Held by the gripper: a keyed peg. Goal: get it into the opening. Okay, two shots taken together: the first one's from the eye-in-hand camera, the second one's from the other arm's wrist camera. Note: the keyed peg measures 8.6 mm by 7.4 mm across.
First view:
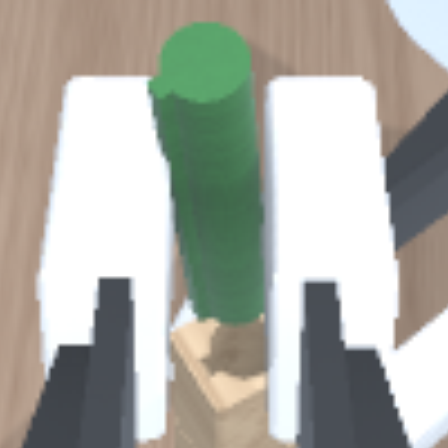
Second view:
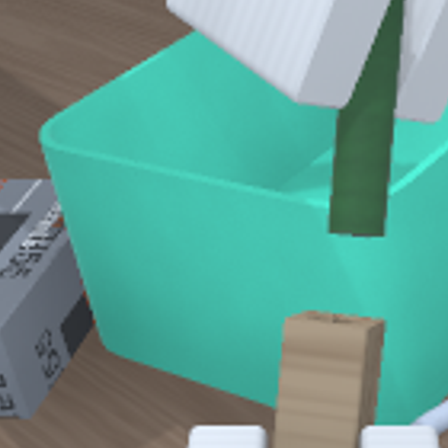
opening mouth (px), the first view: [244, 344]
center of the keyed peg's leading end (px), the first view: [235, 293]
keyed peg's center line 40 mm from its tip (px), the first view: [211, 115]
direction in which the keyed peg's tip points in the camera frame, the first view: [0.06, 0.45, 0.89]
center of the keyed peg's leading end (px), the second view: [356, 234]
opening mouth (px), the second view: [336, 319]
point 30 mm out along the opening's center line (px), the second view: [360, 79]
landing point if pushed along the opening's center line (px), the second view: [347, 319]
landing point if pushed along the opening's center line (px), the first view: [234, 337]

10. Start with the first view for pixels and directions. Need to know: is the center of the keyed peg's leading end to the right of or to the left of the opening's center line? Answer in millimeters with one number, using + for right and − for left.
-1.1

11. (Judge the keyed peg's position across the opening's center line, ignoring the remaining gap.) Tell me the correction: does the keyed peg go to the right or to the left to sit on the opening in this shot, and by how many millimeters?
To the right, 1.1 millimeters

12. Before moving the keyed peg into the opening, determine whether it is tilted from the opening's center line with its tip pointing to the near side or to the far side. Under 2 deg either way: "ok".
far side

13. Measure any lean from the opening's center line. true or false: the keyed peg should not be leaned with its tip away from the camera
true

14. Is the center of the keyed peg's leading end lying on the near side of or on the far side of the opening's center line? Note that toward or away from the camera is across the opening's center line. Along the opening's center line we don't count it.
far side

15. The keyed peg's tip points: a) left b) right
b

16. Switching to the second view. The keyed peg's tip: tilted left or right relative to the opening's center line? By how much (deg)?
right, 1 deg
